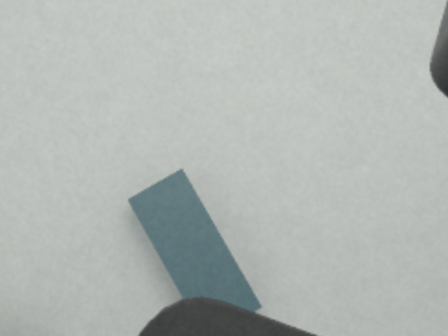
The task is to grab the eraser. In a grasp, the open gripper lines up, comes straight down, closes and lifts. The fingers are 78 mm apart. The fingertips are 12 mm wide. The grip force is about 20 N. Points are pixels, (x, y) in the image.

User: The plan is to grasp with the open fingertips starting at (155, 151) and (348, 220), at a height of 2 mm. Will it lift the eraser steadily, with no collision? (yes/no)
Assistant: no
